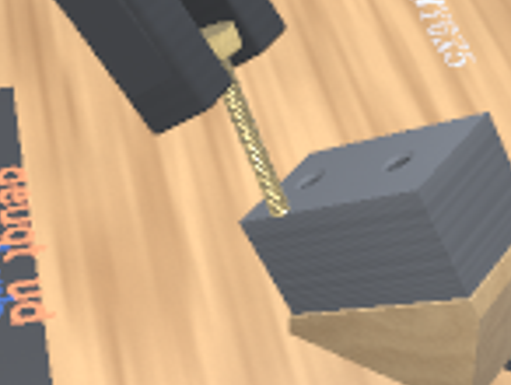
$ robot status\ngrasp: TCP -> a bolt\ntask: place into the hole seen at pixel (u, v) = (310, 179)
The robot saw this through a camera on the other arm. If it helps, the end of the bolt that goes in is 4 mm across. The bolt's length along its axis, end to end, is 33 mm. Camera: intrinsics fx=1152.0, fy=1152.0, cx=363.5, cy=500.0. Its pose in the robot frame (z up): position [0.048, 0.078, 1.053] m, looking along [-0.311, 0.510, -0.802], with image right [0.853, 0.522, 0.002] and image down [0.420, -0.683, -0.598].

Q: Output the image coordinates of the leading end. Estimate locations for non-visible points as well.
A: (281, 212)
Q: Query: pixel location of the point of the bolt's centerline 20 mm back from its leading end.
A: (238, 109)
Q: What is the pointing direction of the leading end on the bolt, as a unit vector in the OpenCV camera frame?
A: [0.33, 0.76, 0.56]
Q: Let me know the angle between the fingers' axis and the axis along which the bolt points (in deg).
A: 12.9
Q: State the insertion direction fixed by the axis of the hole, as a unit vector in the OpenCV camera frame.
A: [0.44, 0.73, 0.52]
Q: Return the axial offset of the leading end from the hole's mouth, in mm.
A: 1.3
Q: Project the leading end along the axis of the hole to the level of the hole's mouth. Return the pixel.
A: (284, 218)
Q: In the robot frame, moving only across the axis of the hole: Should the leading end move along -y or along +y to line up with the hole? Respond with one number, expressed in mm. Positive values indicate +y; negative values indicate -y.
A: 14.5
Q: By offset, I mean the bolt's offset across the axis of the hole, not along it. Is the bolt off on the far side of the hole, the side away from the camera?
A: No
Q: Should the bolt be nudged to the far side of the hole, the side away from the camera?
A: Yes
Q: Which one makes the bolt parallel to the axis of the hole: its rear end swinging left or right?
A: Left
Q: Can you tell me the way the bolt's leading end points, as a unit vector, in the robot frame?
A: [0.43, -0.06, -0.90]
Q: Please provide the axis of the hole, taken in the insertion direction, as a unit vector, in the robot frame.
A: [0.52, 0.00, -0.85]
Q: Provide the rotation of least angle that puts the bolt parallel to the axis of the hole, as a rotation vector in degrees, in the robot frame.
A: [3, -6, 2]
